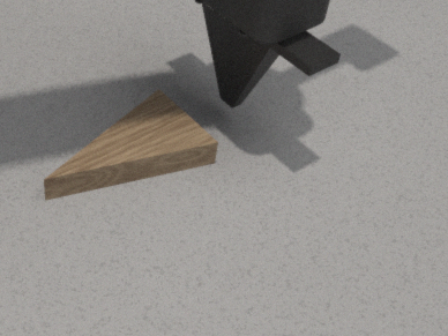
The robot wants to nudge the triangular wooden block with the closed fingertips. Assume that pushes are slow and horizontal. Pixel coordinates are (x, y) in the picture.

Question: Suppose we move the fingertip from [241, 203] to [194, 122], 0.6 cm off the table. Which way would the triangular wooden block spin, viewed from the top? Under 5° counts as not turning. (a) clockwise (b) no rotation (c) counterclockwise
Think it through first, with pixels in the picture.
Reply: In the picture, it goes mostly up.
The center of mass is at [141, 145].
The push's line passes right of the center of mass.
Pushing up, right of the center of mass, turns it counterclockwise.
Answer: c
